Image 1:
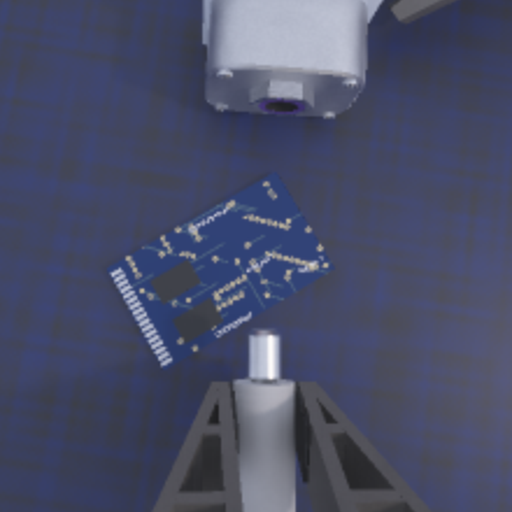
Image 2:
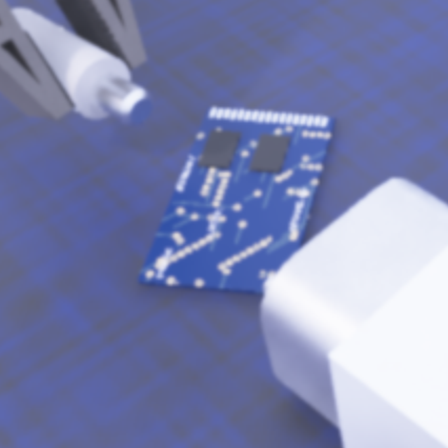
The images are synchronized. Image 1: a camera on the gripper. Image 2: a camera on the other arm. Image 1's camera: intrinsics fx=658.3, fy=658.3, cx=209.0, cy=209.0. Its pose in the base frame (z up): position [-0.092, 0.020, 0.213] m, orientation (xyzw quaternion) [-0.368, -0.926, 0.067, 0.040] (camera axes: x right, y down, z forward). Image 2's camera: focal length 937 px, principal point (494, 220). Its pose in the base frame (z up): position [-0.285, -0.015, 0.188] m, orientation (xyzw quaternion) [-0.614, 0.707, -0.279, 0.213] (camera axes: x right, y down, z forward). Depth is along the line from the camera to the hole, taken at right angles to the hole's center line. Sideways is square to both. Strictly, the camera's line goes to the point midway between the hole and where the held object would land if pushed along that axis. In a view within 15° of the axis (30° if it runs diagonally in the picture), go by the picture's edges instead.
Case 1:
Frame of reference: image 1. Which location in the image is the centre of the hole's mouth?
(281, 106)
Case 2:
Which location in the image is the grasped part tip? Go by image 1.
(263, 329)
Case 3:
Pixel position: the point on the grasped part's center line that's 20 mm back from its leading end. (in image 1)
(264, 404)
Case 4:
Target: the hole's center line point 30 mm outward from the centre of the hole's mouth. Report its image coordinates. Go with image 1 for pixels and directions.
(276, 207)
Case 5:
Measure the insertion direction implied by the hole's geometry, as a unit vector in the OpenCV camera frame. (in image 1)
[0.07, -0.99, 0.16]
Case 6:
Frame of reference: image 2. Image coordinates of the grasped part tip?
(141, 110)
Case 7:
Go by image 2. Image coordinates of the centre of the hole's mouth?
(325, 257)
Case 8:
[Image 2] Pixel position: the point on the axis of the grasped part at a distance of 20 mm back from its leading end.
(87, 79)
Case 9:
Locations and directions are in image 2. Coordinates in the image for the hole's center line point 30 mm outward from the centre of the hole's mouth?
(233, 192)
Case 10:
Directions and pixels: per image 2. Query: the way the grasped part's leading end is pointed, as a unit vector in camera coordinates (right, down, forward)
[0.82, 0.44, -0.37]
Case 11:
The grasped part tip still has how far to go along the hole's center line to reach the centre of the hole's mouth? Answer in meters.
0.0648 m
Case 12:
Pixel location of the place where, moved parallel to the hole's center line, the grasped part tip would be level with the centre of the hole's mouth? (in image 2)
(330, 242)
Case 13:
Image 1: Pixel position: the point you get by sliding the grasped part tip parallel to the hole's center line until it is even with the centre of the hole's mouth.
(276, 103)
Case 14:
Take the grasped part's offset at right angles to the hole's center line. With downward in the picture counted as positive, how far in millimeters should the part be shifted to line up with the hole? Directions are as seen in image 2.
+3.3 mm
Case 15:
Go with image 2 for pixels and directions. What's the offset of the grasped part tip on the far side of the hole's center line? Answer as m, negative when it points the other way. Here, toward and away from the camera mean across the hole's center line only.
-0.0020
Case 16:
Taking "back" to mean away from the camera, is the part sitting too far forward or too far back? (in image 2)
too far forward
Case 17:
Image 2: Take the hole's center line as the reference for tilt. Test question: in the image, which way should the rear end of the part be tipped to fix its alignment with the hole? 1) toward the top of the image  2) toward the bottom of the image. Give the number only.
1
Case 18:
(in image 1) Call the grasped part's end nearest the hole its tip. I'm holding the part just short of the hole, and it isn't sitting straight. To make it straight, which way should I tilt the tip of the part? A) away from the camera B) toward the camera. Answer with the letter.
A
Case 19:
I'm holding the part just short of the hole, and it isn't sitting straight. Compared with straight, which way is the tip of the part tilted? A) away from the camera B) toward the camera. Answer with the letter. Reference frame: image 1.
B
